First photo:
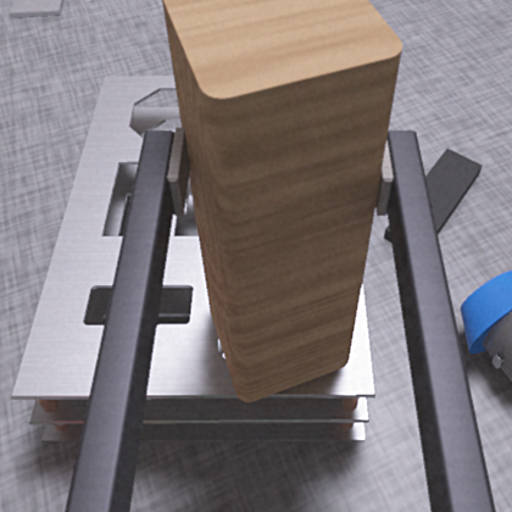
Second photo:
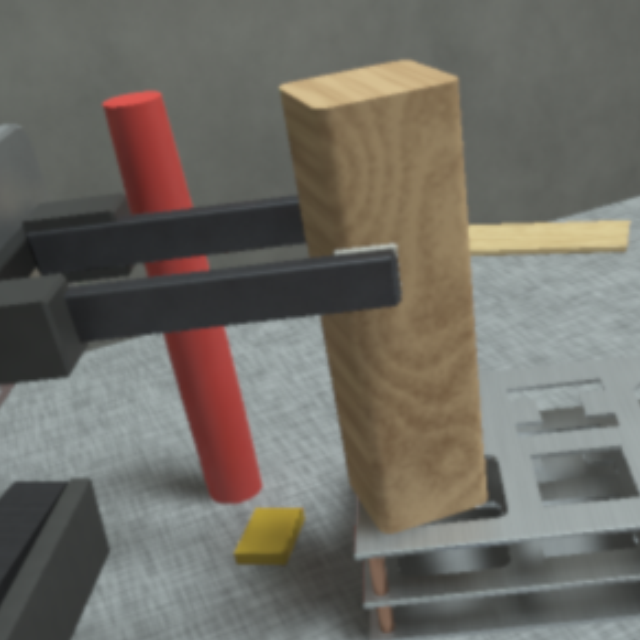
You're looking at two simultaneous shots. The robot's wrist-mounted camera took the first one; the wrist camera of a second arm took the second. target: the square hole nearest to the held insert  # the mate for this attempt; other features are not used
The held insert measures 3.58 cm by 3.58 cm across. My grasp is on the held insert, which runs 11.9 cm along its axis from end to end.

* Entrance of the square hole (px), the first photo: x=276, y=304
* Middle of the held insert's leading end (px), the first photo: x=277, y=330
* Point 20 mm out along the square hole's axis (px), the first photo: x=276, y=270
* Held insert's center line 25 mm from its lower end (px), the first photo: x=277, y=288
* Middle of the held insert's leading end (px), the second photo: x=416, y=490
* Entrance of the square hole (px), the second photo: x=446, y=489
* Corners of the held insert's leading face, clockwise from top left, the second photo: x=345, y=479, x=445, y=448, x=491, y=501, x=383, y=537
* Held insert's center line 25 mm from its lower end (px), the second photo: x=407, y=422
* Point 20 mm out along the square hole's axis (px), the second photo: x=441, y=435
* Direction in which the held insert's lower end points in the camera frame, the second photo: [0.11, 0.80, 0.59]
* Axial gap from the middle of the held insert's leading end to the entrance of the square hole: 1 mm
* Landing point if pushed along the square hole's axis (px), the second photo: x=416, y=493
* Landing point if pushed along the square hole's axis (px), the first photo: x=277, y=332
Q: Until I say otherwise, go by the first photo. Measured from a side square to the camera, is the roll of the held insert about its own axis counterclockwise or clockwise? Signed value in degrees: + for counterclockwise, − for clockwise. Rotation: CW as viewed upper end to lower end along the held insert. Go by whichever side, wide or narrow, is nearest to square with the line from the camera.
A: 20
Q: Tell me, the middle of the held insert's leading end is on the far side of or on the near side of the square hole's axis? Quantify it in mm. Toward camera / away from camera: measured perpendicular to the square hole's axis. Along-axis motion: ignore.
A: 10 mm to the near side
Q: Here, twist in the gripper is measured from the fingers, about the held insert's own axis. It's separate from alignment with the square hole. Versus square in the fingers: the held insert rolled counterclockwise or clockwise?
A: Counterclockwise
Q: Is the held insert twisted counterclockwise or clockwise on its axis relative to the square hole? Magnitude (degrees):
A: 20° counterclockwise
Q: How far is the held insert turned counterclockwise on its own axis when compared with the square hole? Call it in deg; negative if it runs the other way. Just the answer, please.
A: 20
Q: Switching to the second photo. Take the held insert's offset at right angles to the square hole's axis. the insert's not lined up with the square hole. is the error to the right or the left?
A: to the left
